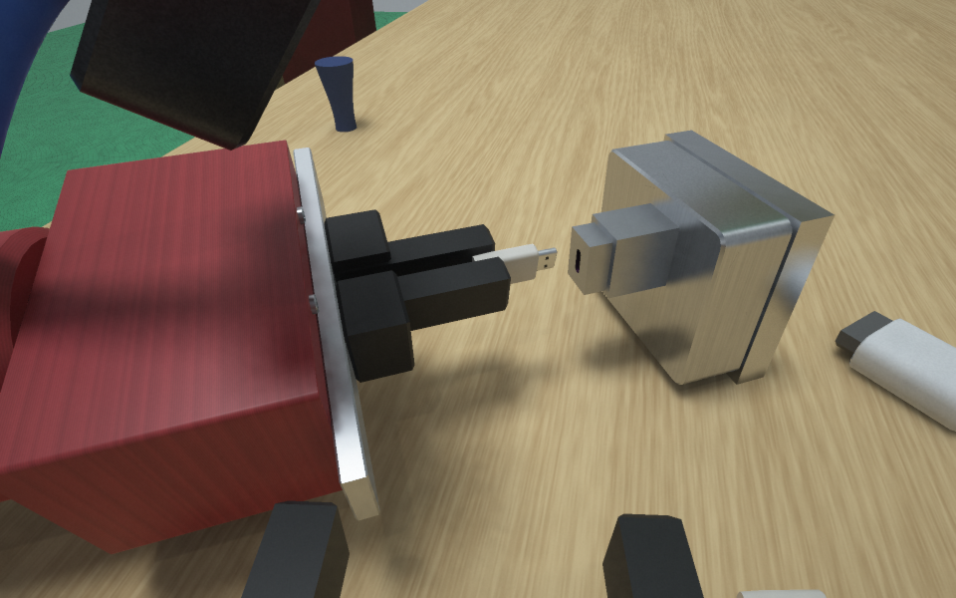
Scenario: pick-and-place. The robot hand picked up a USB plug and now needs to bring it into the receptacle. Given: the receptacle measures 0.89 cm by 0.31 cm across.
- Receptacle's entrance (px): [577, 261]
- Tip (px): [554, 257]
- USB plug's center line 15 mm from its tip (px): [510, 266]
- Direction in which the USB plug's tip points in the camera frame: [0.96, -0.20, 0.21]
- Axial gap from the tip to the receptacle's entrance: 7.8 mm
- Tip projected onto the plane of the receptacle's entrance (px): [576, 253]
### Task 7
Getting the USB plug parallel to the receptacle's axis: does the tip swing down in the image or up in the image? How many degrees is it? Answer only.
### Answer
0°
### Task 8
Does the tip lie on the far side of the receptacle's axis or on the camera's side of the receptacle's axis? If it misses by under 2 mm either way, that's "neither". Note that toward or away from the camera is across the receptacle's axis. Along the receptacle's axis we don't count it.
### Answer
neither
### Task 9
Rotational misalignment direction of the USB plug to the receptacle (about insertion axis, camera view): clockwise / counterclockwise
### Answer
clockwise
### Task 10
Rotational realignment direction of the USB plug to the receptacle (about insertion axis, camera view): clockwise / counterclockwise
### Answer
counterclockwise
